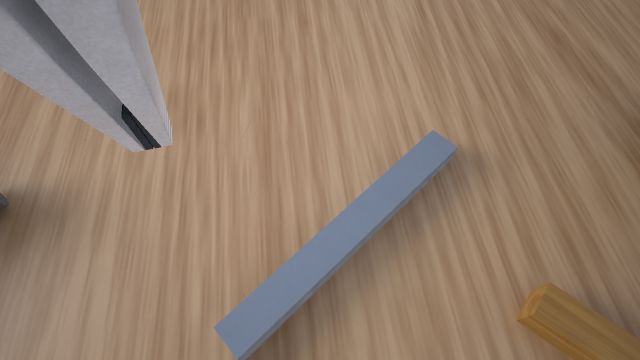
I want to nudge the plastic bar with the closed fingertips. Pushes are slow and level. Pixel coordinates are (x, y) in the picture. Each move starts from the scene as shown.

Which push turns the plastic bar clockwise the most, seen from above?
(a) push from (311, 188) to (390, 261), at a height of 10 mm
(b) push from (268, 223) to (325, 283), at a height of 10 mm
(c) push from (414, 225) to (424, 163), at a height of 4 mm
(a)
